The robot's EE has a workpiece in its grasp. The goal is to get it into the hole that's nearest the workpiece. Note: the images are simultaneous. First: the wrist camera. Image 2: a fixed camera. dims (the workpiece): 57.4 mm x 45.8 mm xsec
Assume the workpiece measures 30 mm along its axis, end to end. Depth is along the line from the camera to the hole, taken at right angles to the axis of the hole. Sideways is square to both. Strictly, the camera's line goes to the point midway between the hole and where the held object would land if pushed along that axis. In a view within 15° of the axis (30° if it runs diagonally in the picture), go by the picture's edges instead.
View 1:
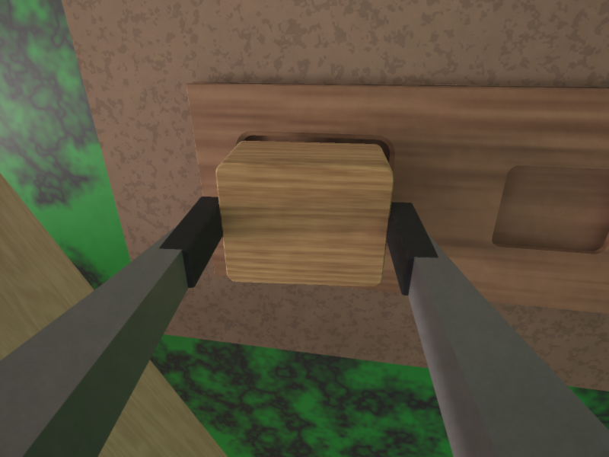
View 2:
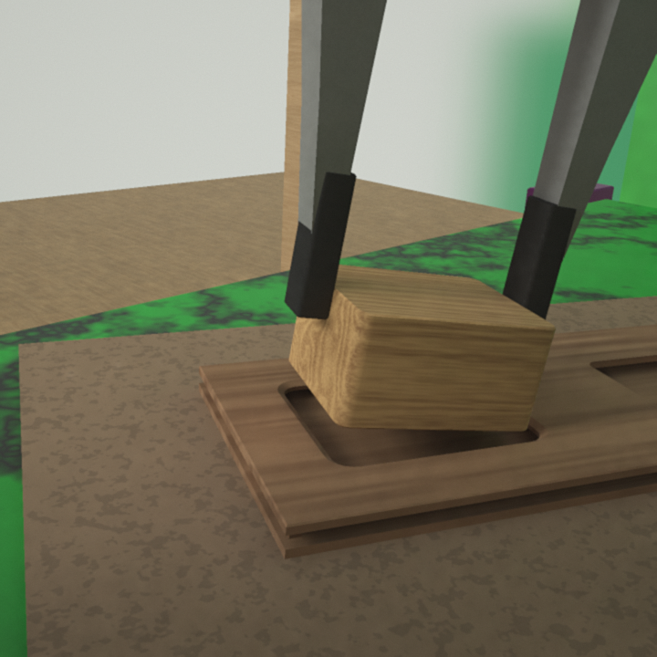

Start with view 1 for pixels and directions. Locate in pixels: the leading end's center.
[308, 197]
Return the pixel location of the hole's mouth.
[313, 196]
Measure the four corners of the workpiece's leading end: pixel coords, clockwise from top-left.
[235, 140], [383, 143], [373, 247], [243, 243]
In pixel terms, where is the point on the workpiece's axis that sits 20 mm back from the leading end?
[305, 217]
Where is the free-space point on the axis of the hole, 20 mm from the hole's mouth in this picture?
[303, 215]
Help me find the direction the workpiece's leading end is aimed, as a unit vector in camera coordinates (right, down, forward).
[0.04, -0.46, 0.89]
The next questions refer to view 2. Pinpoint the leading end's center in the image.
[403, 393]
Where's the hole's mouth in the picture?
[407, 408]
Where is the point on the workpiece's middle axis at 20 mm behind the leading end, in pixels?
[418, 328]
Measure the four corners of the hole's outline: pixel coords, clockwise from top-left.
[279, 384], [458, 365], [548, 435], [339, 465]
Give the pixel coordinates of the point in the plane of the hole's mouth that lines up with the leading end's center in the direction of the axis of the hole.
[402, 407]
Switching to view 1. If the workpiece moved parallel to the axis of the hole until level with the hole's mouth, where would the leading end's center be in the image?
[310, 193]
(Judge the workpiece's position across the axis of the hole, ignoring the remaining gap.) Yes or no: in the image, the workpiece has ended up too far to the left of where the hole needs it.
Yes
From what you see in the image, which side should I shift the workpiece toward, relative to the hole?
The right
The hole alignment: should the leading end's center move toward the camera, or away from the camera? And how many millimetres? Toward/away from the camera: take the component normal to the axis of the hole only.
0.7 mm away
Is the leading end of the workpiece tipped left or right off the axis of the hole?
Left
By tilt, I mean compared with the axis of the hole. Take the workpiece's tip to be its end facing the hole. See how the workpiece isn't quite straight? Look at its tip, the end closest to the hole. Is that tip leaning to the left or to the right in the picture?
Left
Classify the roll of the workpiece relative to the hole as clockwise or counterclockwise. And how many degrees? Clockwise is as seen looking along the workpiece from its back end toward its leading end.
1° clockwise
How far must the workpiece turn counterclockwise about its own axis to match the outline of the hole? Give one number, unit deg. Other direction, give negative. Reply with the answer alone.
1
